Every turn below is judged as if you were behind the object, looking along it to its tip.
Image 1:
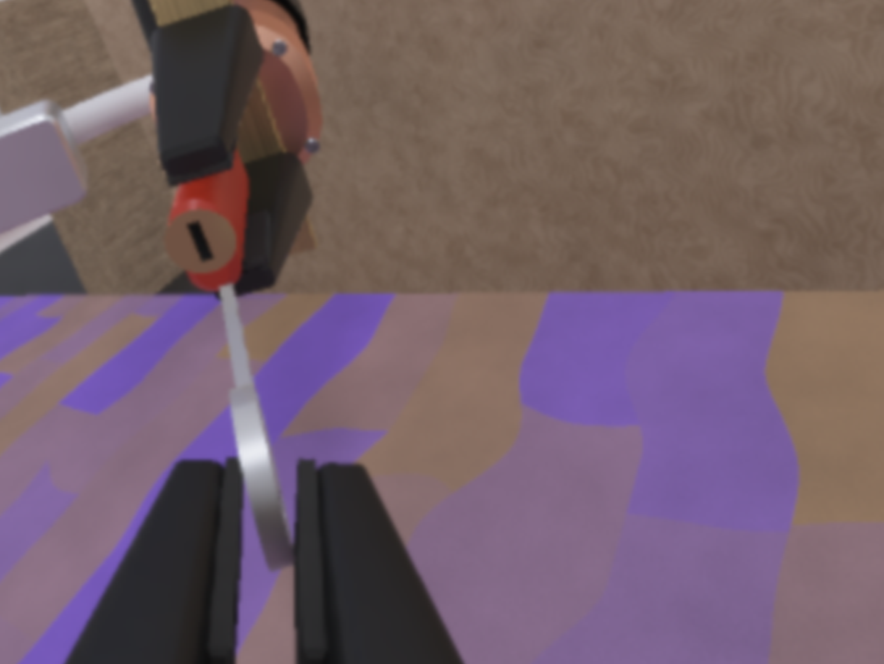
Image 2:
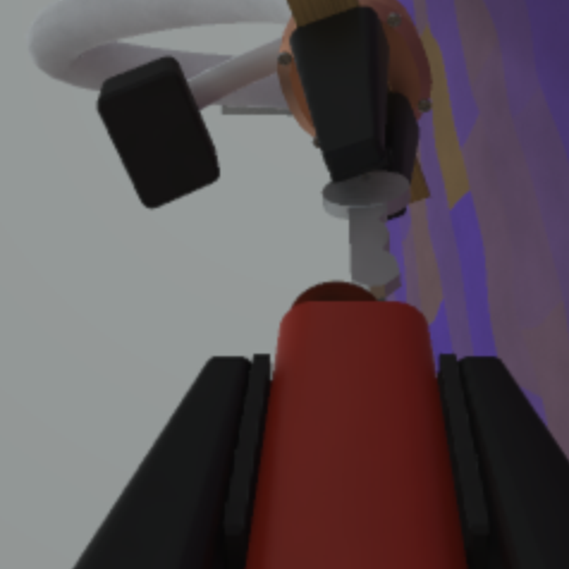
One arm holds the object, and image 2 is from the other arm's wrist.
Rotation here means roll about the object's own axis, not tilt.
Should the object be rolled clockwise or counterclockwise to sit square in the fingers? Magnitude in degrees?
clockwise, 14°

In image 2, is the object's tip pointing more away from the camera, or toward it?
toward

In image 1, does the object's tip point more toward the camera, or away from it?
away

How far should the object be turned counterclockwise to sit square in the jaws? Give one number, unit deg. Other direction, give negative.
-14
